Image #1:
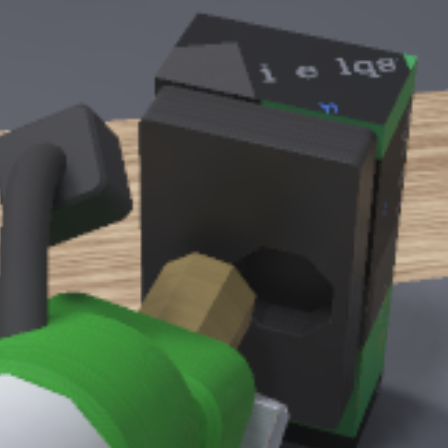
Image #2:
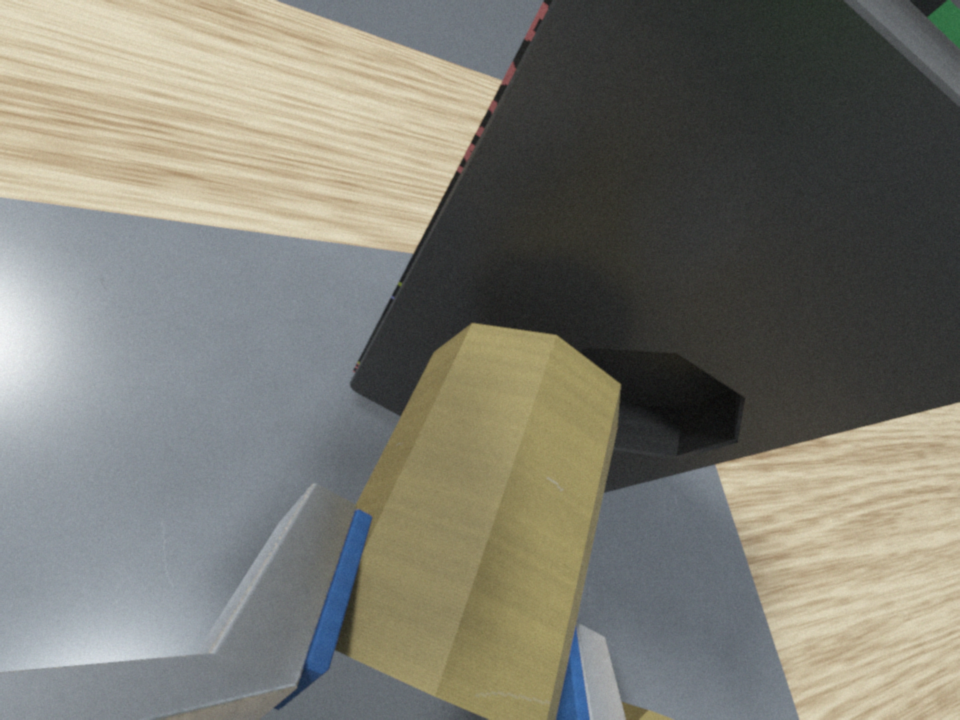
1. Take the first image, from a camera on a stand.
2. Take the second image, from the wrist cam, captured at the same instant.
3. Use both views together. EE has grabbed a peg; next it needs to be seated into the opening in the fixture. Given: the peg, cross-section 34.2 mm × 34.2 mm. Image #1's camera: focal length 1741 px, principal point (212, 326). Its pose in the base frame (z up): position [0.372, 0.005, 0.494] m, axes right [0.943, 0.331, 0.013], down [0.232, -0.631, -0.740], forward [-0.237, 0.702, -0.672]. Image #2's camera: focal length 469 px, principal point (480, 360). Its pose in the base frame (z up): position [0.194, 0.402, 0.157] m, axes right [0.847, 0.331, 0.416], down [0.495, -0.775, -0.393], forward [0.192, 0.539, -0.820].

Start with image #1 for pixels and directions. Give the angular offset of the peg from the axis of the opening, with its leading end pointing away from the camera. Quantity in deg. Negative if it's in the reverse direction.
0

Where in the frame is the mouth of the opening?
(281, 292)

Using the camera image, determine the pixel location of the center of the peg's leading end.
(207, 294)

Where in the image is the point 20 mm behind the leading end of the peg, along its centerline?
(188, 329)

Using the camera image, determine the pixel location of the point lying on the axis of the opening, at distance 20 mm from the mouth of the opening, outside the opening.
(264, 328)

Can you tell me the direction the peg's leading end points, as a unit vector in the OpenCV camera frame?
[0.34, -0.63, 0.70]

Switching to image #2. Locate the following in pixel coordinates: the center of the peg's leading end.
(525, 390)

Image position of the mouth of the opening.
(636, 409)

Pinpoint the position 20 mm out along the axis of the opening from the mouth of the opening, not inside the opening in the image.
(619, 499)

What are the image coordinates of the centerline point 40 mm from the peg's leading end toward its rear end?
(443, 618)

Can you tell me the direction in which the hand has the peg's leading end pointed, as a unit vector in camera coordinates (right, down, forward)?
[0.34, -0.77, 0.54]

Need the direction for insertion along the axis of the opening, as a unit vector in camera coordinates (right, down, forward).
[0.33, -0.77, 0.54]

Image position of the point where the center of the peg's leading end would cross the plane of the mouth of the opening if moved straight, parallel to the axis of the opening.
(538, 351)

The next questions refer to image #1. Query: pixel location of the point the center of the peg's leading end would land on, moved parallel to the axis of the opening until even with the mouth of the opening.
(216, 277)

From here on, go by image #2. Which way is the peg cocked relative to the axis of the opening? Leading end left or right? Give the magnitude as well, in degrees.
0°

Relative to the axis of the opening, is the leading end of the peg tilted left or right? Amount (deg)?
0°
